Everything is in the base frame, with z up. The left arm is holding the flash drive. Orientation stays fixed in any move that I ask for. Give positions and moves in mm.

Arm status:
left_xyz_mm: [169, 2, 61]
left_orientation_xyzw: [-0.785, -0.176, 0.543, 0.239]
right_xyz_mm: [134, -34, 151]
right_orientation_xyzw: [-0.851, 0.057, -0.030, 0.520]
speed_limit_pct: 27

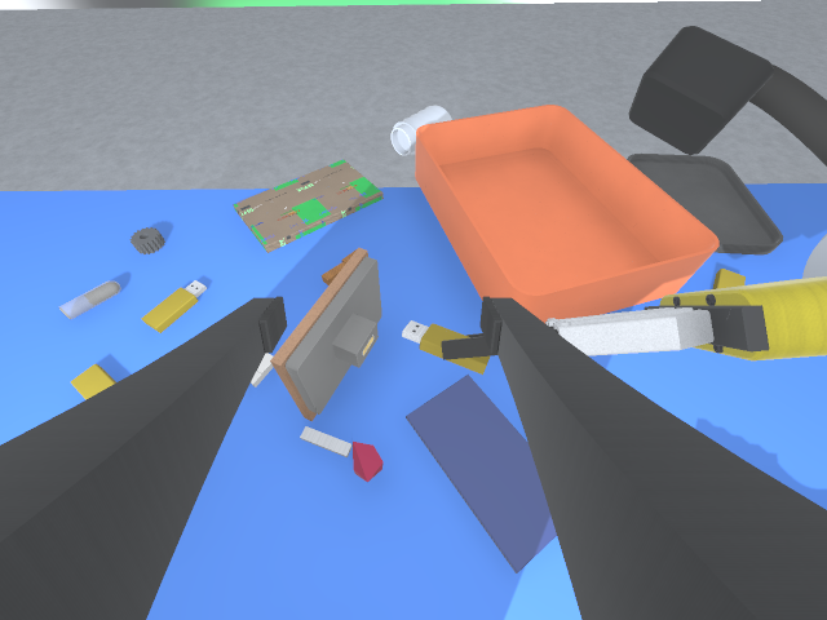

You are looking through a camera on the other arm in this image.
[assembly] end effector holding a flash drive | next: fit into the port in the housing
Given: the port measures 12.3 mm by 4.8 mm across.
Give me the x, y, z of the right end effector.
[134, -34, 151]

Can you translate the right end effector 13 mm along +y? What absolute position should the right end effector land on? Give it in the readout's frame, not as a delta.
[134, -21, 151]

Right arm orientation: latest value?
[-0.851, 0.057, -0.030, 0.520]
